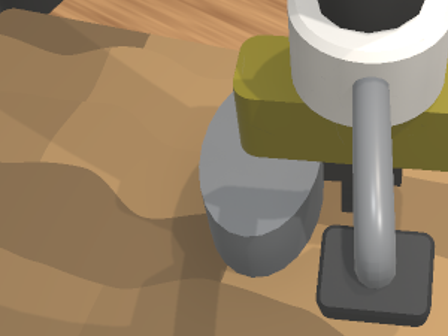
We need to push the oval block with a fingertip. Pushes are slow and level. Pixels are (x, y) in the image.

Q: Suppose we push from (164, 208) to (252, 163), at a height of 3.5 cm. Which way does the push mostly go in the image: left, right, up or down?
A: right

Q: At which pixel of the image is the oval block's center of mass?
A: (264, 173)

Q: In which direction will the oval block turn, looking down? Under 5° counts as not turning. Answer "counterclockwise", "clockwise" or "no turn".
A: no turn
